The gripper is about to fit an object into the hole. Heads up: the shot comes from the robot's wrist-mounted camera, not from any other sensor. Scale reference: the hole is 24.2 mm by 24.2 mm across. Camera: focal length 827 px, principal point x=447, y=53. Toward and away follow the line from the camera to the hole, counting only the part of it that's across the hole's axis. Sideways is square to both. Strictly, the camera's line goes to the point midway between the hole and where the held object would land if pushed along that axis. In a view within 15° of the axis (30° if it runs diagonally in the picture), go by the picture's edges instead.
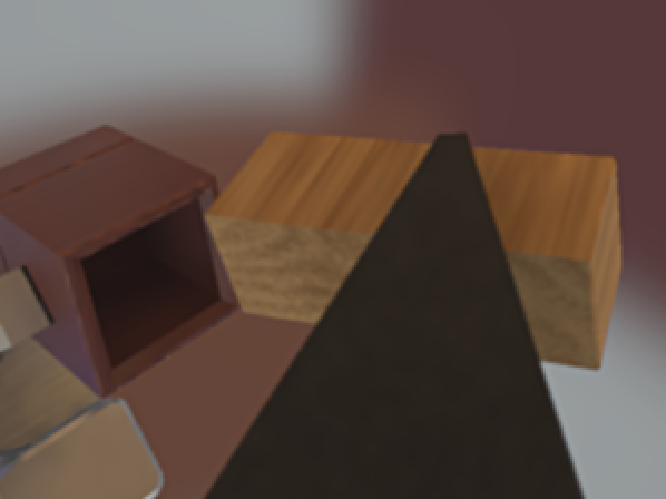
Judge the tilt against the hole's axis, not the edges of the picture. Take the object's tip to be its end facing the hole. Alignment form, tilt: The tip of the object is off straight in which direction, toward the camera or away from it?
The tip is off straight by 12° toward the camera.
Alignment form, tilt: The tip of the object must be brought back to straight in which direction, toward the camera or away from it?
The tip must be brought back 12° away from the camera.
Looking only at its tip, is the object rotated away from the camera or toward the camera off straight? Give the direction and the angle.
Toward the camera, 12°
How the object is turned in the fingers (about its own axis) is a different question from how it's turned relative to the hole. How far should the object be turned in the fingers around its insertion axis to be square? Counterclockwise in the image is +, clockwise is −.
-10°
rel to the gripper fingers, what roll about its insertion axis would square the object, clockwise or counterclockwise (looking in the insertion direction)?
clockwise
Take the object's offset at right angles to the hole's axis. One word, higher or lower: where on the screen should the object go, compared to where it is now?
lower
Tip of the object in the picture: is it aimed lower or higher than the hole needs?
lower
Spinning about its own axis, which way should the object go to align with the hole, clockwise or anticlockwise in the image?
It should go clockwise.
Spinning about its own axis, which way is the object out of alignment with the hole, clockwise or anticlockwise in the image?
It's out anticlockwise.
